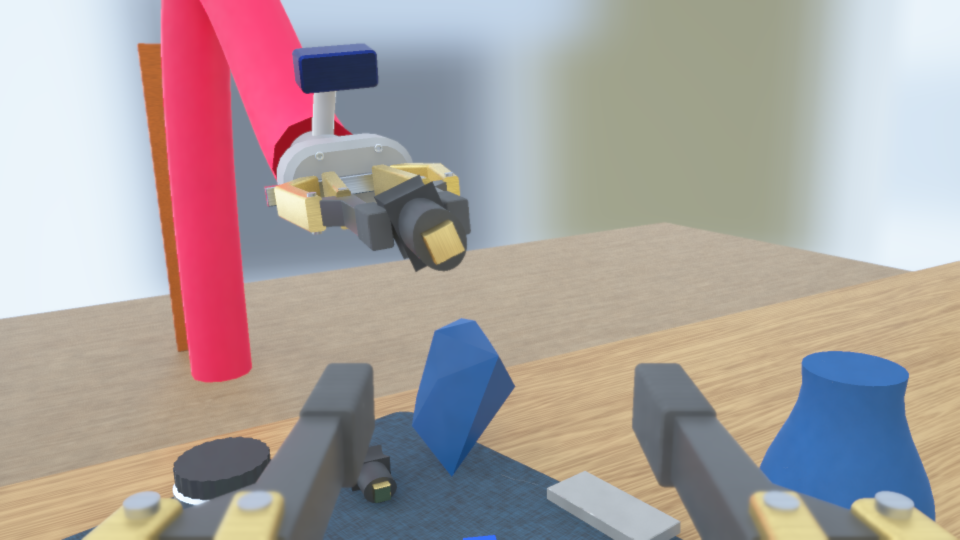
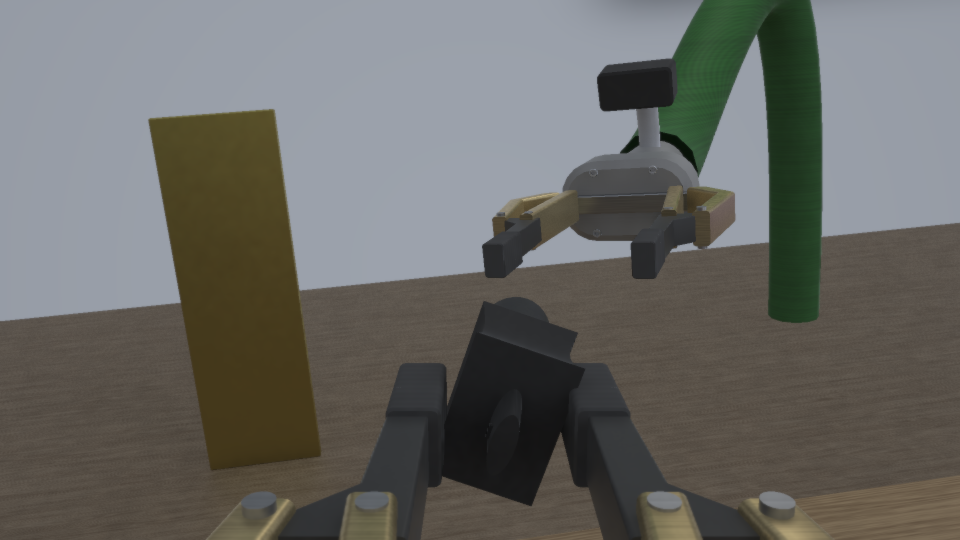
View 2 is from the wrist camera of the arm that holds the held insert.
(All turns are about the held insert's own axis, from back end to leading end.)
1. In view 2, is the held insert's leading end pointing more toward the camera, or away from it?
away

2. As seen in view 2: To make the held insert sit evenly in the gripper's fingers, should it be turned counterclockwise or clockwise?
counterclockwise

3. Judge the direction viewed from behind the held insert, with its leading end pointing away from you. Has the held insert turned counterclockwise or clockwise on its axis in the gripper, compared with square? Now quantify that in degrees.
18° clockwise
